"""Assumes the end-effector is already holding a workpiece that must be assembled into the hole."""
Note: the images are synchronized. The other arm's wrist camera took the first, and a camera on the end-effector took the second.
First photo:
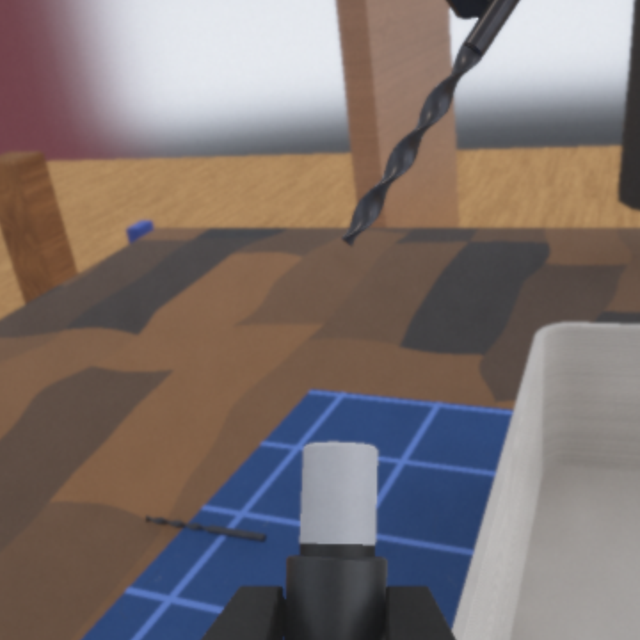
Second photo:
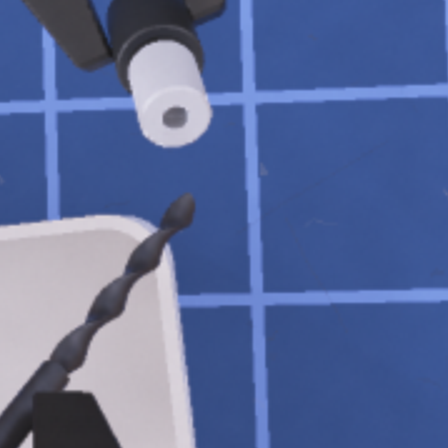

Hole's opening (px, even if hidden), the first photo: [340, 446]
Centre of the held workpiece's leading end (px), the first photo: [346, 242]
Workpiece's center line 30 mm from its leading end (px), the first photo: [482, 34]
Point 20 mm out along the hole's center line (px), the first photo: [345, 292]
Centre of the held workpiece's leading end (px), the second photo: [189, 203]
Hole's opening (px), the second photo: [175, 118]
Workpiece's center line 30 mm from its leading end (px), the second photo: [42, 389]
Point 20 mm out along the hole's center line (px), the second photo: [203, 214]
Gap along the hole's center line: 24.7 mm
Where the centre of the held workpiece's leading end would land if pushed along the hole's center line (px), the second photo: [157, 85]
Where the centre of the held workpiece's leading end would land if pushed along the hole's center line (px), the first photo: [340, 440]
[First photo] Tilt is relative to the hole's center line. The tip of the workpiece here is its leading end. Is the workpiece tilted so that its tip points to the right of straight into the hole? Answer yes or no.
no
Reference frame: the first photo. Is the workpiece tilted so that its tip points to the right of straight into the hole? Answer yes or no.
no
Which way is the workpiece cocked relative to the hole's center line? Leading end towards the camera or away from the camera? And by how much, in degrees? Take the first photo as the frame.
Away, 15.9°
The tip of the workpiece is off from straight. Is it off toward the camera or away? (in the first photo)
away
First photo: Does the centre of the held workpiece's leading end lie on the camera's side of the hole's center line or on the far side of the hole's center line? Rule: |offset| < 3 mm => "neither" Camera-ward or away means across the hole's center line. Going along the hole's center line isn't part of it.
Camera's side
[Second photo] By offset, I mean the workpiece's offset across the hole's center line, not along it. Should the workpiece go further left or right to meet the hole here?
right
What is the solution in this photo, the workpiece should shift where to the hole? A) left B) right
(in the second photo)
B
